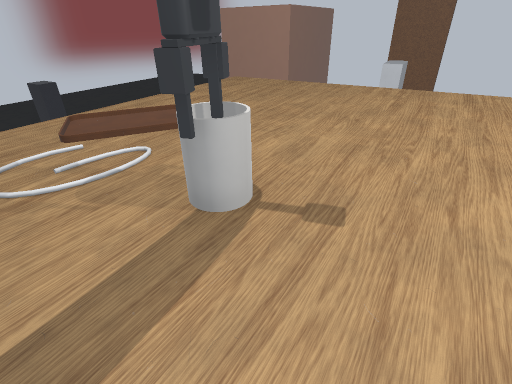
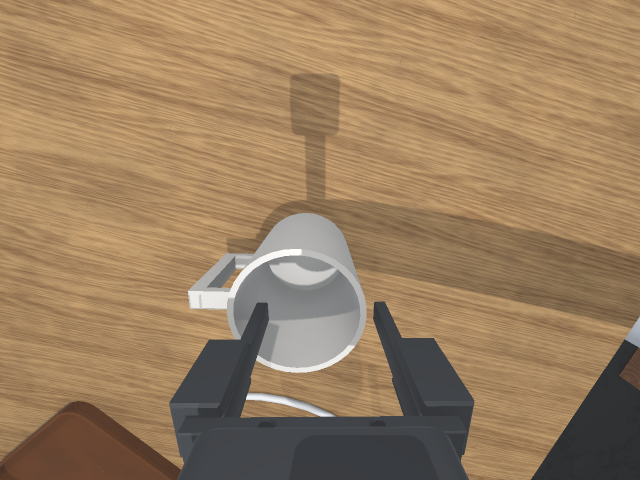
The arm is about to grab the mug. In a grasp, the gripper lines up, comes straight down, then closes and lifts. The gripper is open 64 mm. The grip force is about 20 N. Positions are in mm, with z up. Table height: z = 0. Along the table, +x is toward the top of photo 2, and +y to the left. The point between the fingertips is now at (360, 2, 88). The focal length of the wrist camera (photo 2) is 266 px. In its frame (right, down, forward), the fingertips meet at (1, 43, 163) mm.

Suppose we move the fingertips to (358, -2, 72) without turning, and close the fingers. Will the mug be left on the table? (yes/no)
no

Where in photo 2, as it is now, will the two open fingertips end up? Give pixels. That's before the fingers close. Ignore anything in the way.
(280, 300) and (375, 300)
